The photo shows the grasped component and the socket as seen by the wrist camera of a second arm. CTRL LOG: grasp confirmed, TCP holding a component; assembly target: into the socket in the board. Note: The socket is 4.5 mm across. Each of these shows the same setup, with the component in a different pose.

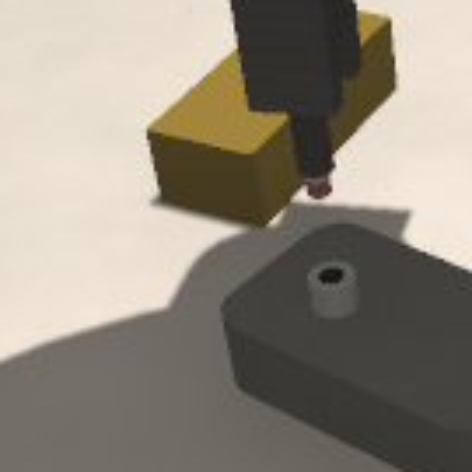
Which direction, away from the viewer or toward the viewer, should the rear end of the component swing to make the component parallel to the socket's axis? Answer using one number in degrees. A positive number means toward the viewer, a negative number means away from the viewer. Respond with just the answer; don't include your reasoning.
0
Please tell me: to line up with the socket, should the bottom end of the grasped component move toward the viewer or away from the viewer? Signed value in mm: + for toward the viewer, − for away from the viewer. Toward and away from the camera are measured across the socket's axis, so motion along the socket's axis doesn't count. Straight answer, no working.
0.0
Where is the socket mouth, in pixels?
(331, 275)
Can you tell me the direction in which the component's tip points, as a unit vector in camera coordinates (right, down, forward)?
[0.06, 0.76, 0.65]

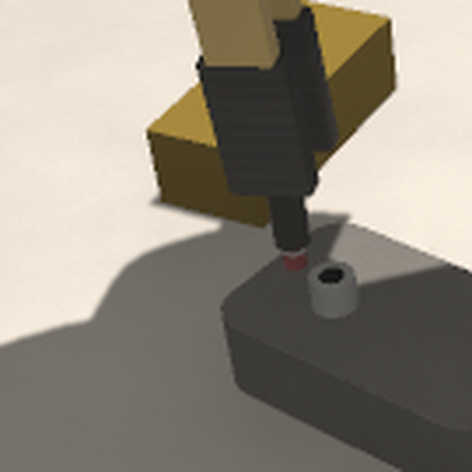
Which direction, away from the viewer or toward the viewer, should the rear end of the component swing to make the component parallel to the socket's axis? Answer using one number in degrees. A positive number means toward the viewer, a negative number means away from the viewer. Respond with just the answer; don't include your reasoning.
0
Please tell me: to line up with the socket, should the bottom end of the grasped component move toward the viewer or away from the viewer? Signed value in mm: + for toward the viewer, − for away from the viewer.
4.3
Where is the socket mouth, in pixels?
(331, 275)
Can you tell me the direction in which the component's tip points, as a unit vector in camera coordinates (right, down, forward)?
[0.04, 0.76, 0.64]
